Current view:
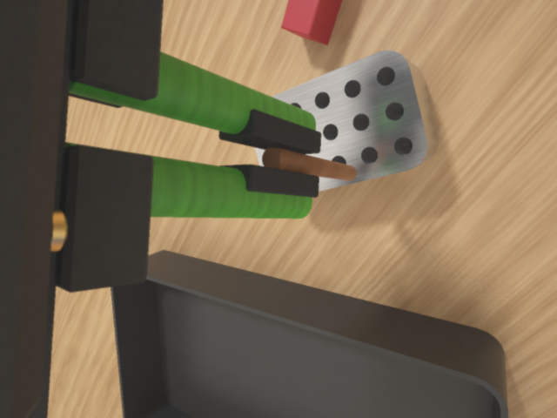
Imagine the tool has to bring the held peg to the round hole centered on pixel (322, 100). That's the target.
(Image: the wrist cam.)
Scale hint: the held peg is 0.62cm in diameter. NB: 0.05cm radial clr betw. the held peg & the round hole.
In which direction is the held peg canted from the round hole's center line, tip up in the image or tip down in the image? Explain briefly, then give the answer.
Tip at (349, 173)
50 mm back along its center line: (289, 161)
If it were straight, that would be at (290, 193)
The difference has a component of 31.4 px up in the image
At about 3.49 px/mm, that's 31.4 / 3.49 = 9.0 mm
Its rear end leans asin(9.0 / 50) = 10° that way, so its tip points down in the image
=> down

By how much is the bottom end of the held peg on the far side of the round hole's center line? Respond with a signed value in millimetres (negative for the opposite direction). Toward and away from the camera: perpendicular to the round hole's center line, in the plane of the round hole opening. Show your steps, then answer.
Tip at (349, 173), round hole at (322, 100)
Gap along the axis ≈ 9.1 mm
Pushed straight in, it lands at (356, 170)
Its miss has a component of 31.3 px toward the camera
Scale that way ≈ 2.19 px/mm
Offset = 31.3 / 2.19 = 14.3 mm
=> -14.3

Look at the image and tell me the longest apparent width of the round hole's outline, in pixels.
17 px

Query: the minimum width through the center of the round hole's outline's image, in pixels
15 px

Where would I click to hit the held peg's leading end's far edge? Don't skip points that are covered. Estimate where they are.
(342, 173)

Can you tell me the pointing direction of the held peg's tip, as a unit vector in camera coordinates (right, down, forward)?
[0.49, 0.00, 0.87]

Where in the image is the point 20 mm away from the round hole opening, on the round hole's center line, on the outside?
(301, 97)

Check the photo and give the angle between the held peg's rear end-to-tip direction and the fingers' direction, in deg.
10°
